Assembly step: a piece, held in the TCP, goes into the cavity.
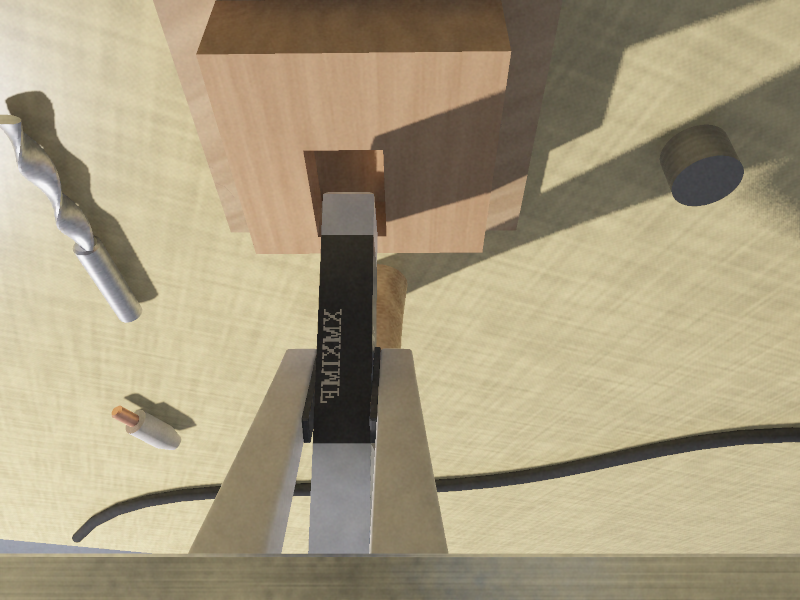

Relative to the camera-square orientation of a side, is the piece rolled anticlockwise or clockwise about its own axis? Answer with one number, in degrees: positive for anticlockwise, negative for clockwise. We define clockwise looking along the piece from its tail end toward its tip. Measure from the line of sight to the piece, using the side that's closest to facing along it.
+5
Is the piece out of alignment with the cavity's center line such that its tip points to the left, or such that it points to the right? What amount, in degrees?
2 deg left
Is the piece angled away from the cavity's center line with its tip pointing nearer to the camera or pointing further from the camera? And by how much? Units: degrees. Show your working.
If it were straight, the piece would be seen about 45° from end-on
It's seen about 64° from end-on
Its tail end leans 64 - 45 = 19° further from the camera, so its tip points nearer to the camera
Answer: 19 deg nearer
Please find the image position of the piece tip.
(352,211)
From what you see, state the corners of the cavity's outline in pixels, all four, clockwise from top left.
(303,150), (383,149), (386,236), (318,237)
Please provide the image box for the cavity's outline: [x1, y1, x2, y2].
[303, 149, 386, 237]
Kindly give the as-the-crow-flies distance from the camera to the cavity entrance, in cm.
13.3 cm
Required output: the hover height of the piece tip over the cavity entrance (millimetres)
4.3
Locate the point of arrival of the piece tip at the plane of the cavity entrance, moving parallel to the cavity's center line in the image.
(353,197)
